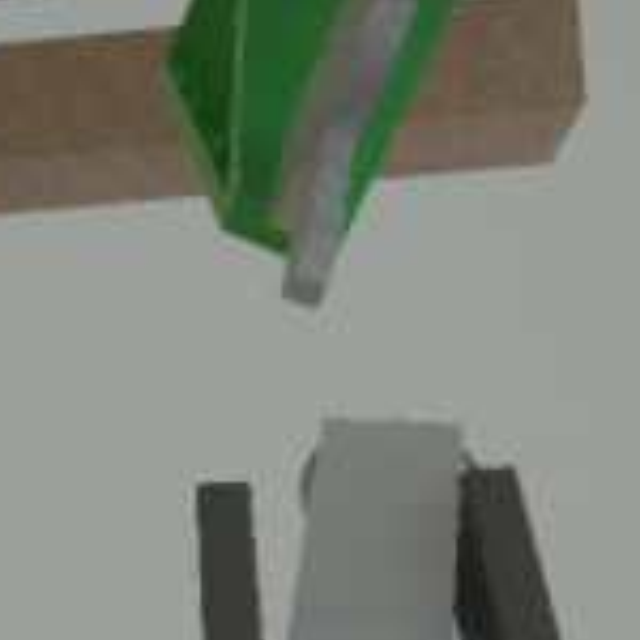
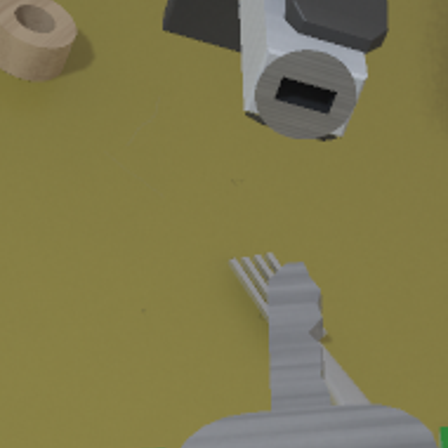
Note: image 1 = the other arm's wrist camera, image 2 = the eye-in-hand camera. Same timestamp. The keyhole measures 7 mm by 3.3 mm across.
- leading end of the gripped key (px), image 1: (306, 291)
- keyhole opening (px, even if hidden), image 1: (392, 496)
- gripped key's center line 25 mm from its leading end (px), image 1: (333, 142)
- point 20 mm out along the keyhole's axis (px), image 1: (410, 331)
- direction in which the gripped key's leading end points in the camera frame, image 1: [-0.13, 0.59, -0.80]
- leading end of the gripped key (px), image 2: (295, 271)
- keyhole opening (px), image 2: (305, 95)
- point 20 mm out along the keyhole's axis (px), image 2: (314, 189)
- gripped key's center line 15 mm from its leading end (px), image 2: (300, 358)
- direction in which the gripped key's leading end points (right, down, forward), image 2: [-0.04, -0.69, 0.72]
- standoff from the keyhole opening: 25 mm
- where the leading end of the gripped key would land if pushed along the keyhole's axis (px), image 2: (286, 151)
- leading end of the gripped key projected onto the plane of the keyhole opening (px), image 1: (269, 487)
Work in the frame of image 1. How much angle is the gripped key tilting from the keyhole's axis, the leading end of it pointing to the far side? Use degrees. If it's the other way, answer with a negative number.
-1
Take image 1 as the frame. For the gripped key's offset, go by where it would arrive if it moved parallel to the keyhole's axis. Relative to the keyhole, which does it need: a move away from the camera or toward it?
toward
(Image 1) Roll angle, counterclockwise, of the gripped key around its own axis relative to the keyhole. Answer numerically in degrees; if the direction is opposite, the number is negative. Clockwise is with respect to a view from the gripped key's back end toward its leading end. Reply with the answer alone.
+24
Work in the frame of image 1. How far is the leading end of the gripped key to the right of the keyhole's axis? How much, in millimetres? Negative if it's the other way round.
-8
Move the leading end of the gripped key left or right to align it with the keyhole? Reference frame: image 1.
right
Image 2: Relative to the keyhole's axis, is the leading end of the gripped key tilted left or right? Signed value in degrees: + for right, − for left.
+1
